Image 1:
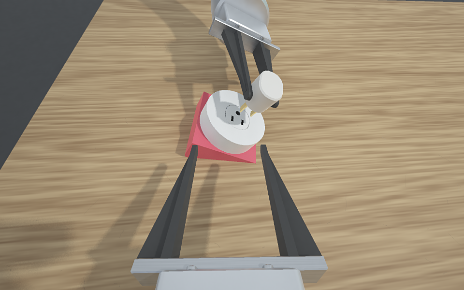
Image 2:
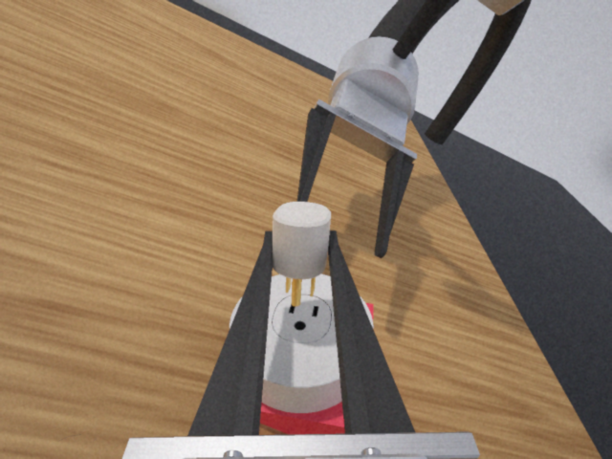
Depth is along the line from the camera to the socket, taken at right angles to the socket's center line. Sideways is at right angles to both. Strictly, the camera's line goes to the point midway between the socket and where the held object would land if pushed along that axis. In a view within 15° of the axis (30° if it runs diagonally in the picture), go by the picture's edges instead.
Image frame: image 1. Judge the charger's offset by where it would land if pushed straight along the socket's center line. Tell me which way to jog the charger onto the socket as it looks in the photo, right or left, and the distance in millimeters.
Left, 0.9 millimeters

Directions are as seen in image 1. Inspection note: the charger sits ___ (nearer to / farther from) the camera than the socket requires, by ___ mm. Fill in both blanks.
Farther from, 2.2 mm

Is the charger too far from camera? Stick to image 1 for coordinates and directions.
Yes

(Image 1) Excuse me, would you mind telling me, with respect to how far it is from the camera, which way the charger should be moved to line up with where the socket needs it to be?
Nearer the camera

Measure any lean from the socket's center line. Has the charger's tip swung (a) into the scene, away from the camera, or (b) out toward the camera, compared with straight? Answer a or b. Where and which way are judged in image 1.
a
